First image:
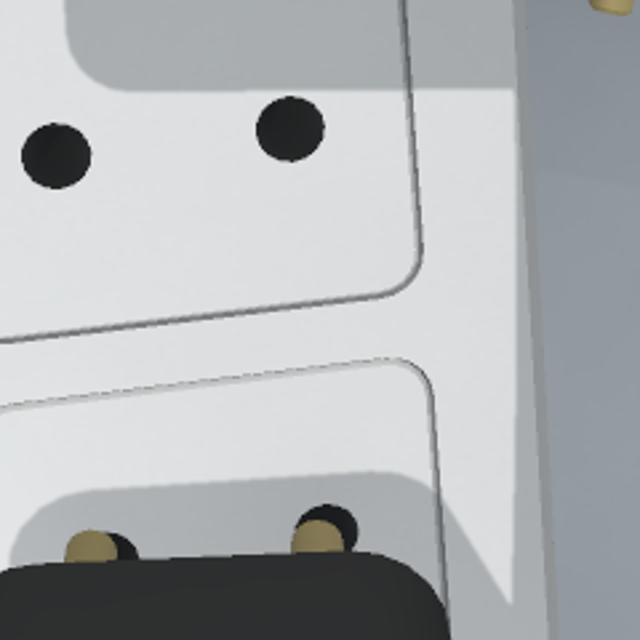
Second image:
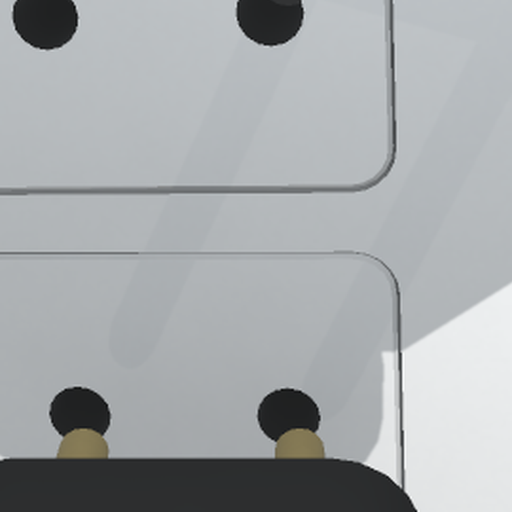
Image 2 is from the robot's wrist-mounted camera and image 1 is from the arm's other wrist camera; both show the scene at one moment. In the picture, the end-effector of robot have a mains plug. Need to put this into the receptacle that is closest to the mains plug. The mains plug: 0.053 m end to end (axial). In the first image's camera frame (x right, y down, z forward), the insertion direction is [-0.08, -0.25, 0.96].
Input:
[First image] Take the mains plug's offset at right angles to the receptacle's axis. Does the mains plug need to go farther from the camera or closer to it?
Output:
Farther from the camera, by 1.8 mm.
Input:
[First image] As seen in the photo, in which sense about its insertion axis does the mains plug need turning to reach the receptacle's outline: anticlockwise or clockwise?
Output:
anticlockwise
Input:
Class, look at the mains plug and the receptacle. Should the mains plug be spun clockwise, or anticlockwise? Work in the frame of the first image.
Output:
anticlockwise
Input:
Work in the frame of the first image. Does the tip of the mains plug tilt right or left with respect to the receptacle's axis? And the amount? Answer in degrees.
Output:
5° right
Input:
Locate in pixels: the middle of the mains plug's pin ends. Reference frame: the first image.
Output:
x=204, y=545
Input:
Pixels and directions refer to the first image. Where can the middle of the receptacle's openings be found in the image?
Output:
x=216, y=547
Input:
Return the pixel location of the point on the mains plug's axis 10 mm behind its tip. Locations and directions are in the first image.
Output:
x=201, y=613
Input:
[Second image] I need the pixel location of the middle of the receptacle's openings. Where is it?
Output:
x=183, y=416
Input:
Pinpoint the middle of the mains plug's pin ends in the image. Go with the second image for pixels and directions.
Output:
x=192, y=447
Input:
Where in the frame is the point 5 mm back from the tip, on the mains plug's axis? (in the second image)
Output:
x=187, y=479
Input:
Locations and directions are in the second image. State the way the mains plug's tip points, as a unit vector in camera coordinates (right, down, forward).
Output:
[0.00, -0.25, 0.97]
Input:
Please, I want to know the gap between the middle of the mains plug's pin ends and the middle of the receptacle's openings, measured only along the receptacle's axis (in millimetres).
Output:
2.3
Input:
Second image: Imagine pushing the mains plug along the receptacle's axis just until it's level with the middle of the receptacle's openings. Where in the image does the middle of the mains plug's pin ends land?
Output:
x=196, y=434
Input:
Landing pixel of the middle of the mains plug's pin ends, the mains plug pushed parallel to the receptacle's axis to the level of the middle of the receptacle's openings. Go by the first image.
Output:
x=202, y=530
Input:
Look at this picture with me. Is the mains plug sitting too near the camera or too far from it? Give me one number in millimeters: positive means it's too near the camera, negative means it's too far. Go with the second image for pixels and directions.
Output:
-1.3 mm
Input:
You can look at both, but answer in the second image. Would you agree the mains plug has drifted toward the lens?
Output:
No
